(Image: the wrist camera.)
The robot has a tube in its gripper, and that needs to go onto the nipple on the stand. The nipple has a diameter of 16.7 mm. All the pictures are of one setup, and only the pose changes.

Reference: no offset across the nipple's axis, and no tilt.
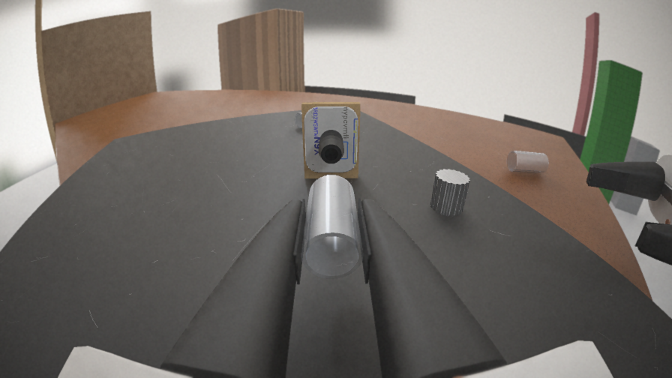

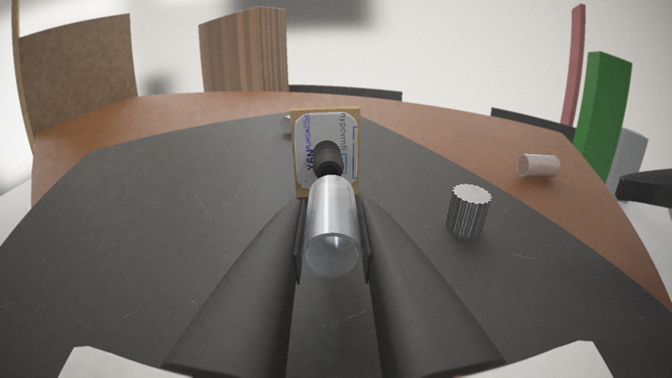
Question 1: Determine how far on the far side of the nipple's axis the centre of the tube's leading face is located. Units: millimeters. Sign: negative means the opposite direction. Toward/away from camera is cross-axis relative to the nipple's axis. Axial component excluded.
2.0
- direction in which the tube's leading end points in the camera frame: [-0.02, -0.46, 0.89]
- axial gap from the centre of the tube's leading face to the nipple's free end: 19.9 mm

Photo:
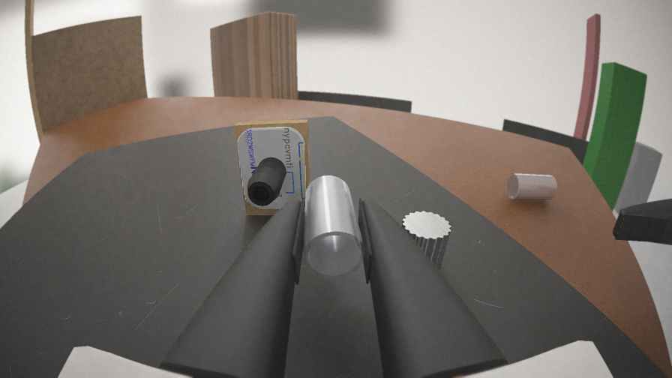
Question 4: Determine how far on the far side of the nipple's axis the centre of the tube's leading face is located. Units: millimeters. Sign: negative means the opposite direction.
-9.8
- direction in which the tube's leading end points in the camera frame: [-0.07, -0.45, 0.89]
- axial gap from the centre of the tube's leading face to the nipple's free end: 3.4 mm

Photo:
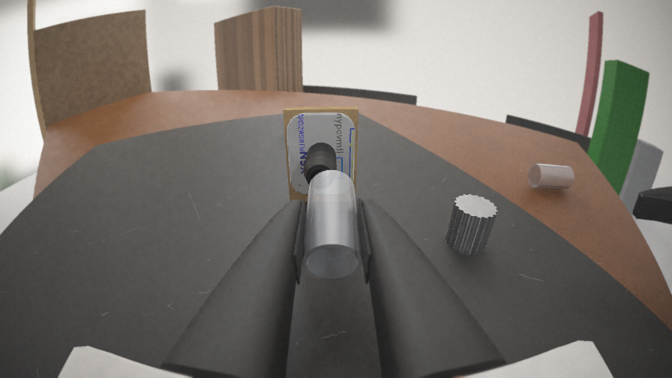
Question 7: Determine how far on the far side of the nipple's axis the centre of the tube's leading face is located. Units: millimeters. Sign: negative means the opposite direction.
0.9
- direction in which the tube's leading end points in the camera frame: [-0.02, -0.60, 0.80]
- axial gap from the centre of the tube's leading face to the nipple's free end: 9.6 mm

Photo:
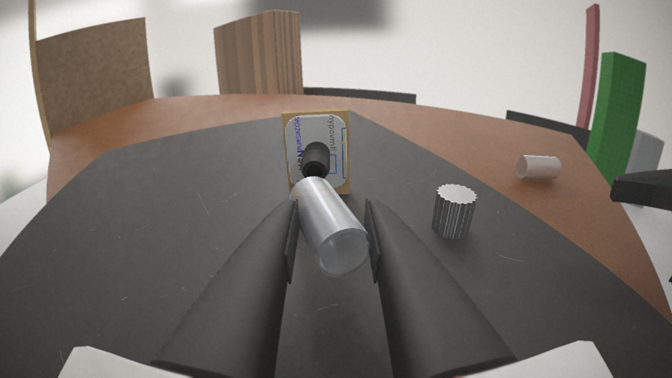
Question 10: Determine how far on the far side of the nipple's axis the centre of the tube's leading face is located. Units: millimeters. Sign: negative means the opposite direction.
0.0
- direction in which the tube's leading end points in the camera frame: [-0.33, -0.42, 0.85]
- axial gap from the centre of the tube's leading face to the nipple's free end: 27.4 mm
